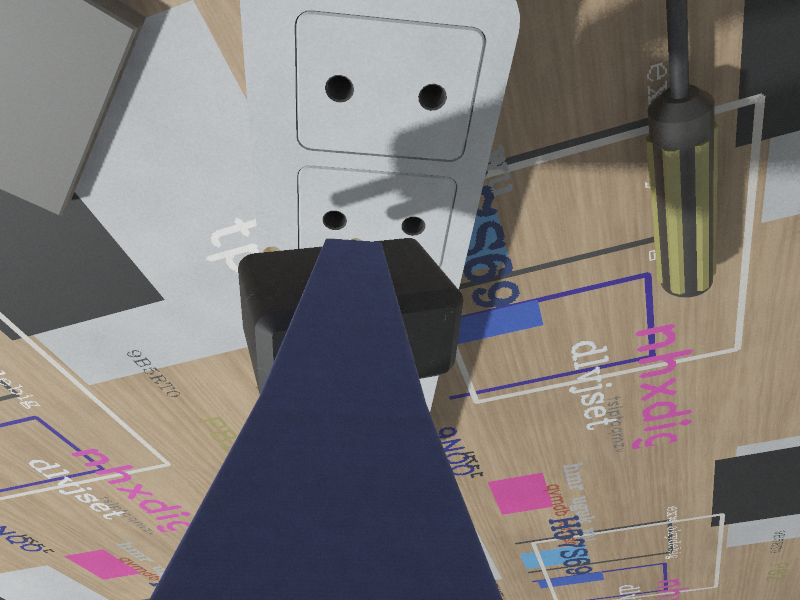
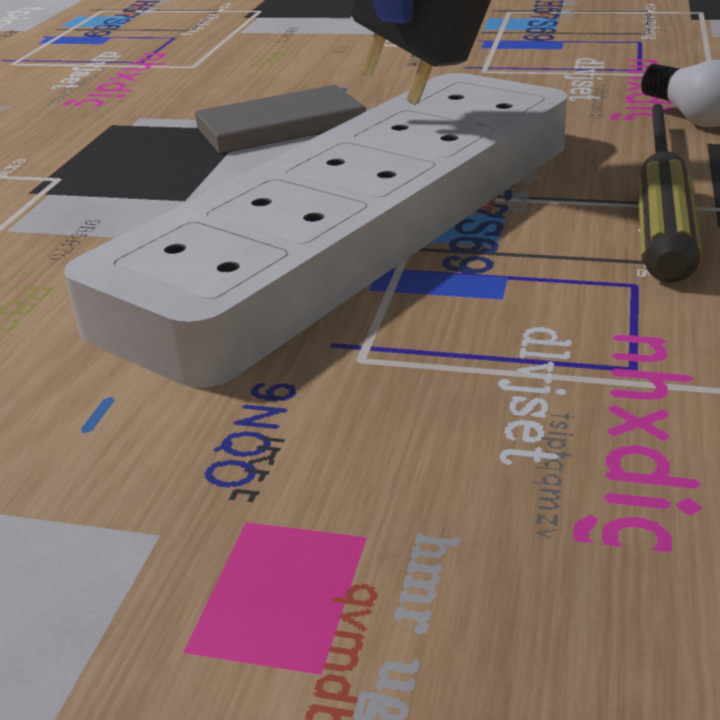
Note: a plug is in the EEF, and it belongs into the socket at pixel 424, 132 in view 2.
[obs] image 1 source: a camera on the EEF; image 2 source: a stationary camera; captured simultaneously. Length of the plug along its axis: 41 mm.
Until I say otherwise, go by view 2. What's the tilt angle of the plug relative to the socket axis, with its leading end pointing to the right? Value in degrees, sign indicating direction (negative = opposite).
-22
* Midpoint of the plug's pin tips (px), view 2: (389, 88)
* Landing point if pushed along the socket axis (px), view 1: (318, 217)
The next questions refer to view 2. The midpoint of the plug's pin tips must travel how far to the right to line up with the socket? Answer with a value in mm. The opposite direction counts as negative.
10.6
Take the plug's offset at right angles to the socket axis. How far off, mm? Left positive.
10.6 mm
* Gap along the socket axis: 12.0 mm
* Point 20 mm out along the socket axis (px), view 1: (372, 279)
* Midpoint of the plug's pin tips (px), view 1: (313, 249)
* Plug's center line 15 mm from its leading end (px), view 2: (405, 43)
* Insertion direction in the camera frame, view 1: [-0.02, -0.70, 0.72]
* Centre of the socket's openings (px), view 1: (374, 223)
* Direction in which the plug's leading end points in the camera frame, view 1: [-0.34, -0.50, 0.79]
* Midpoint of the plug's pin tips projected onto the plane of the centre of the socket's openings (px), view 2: (390, 125)
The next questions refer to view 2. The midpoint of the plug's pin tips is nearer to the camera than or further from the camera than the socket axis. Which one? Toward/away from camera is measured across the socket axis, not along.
Further
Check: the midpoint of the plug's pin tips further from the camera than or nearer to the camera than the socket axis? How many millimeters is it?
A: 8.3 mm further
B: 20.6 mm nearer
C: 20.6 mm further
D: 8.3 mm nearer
A
